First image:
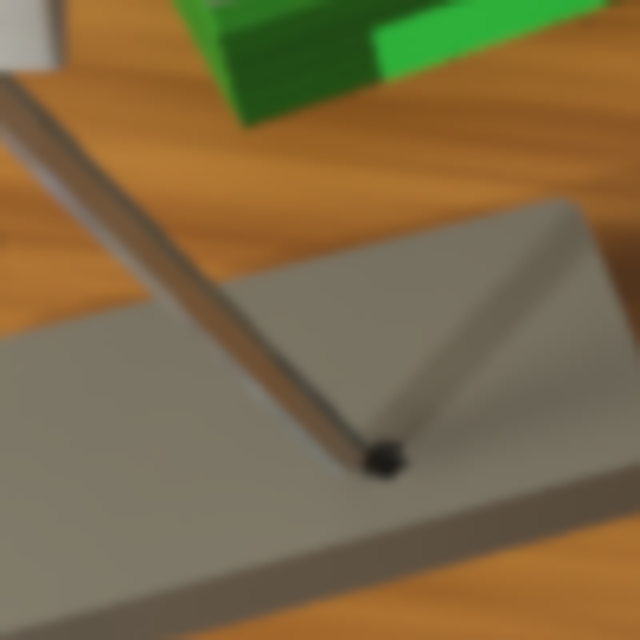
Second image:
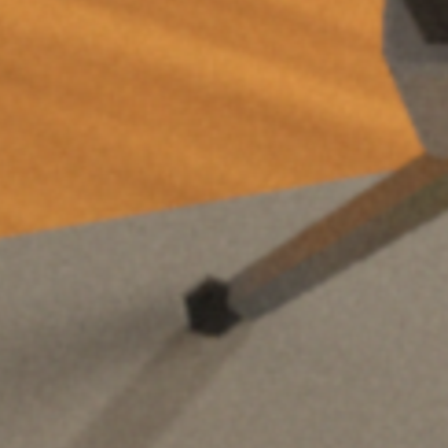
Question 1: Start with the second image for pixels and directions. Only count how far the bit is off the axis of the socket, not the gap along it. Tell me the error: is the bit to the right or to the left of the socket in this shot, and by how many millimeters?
To the right, 3.4 millimeters

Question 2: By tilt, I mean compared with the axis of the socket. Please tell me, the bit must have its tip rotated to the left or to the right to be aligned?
To the right.

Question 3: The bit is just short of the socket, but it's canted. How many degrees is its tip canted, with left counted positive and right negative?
+21°

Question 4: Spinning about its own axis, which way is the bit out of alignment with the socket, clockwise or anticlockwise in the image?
It's out clockwise.

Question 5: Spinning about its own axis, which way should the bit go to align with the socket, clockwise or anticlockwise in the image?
It should go anticlockwise.

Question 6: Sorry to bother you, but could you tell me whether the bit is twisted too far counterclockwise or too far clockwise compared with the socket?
Clockwise

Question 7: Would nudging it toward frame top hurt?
Yes

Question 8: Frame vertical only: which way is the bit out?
Toward the top

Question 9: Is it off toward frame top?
Yes

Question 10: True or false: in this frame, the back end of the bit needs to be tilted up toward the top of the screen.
False
